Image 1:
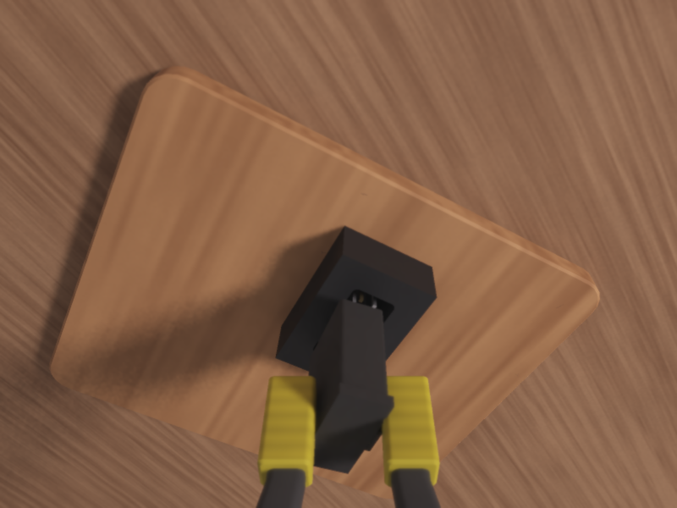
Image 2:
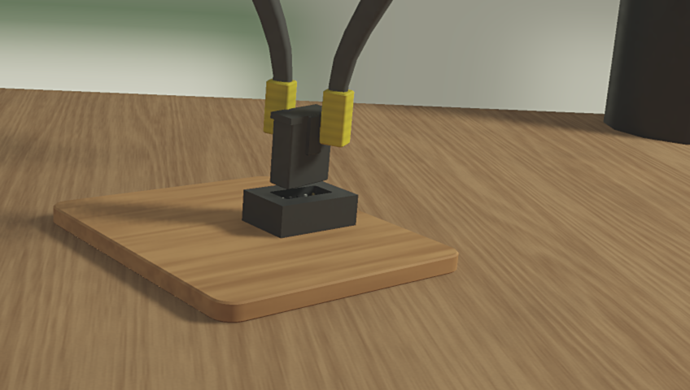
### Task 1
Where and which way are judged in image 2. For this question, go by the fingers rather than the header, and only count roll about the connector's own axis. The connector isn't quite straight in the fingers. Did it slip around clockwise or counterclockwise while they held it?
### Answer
It slipped around clockwise, 21 degrees.
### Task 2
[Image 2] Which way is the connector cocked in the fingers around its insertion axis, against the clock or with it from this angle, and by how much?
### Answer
With the clock, 21°
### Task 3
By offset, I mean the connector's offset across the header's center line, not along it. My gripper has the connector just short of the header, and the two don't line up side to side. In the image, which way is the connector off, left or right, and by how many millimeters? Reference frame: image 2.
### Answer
Left, 0.9 mm
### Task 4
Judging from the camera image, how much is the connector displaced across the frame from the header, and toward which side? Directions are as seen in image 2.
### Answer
0.9 mm toward the left
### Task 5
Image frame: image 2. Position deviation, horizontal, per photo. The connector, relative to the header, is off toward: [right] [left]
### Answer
Left
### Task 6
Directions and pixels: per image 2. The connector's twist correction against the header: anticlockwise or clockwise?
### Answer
The twist correction is clockwise.
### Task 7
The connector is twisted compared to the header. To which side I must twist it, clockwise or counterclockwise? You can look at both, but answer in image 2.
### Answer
Clockwise
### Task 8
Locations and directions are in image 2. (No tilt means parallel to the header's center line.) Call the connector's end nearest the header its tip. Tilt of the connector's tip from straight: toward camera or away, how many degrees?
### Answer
Away, 4°
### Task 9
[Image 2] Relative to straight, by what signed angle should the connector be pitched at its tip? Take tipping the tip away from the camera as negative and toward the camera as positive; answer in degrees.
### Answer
+4°
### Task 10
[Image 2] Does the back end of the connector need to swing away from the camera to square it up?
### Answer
Yes
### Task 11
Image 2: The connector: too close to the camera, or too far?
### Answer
Too far
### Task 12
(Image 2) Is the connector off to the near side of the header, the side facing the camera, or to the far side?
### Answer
far
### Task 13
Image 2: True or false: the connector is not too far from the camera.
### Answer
False
